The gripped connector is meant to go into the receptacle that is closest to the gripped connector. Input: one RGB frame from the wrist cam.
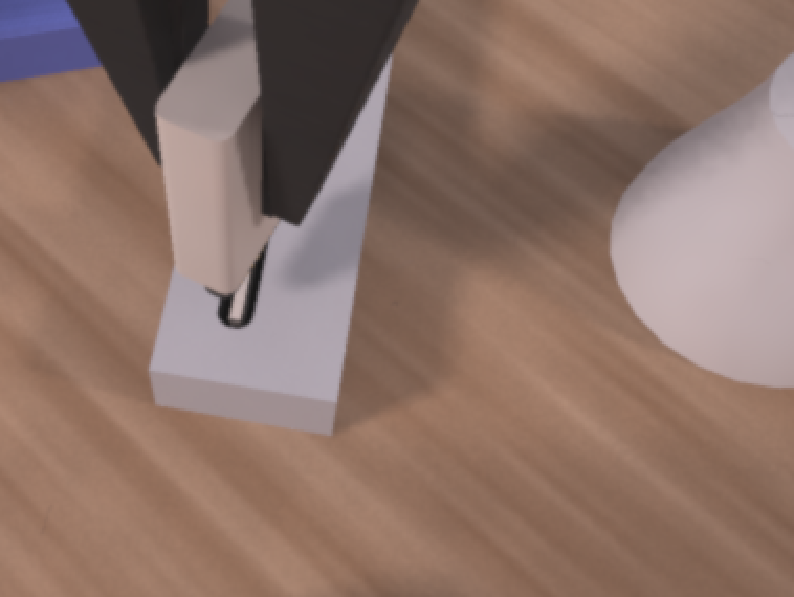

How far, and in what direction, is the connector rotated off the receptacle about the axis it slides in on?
18 degrees clockwise

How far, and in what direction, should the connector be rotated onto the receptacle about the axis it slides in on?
18 degrees counterclockwise

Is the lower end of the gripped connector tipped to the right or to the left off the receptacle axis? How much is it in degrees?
0°

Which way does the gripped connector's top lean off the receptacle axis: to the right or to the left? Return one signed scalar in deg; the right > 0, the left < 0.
0

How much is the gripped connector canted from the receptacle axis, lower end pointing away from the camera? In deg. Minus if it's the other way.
0

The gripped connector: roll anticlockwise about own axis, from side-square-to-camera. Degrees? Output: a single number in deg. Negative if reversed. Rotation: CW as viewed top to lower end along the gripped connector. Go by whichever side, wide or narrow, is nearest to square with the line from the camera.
-29

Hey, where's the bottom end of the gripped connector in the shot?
(243, 248)

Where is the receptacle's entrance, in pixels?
(243, 275)

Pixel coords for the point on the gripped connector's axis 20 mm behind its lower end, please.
(242, 175)

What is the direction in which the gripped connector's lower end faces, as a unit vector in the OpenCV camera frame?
[0.08, 0.47, 0.88]

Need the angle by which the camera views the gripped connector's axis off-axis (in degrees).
30

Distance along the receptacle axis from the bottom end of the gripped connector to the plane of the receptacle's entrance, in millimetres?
8.5 mm

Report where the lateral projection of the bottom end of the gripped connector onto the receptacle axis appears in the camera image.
(243, 248)

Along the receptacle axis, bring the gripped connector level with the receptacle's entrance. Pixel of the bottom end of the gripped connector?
(243, 275)

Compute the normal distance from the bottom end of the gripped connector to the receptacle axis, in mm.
0.0
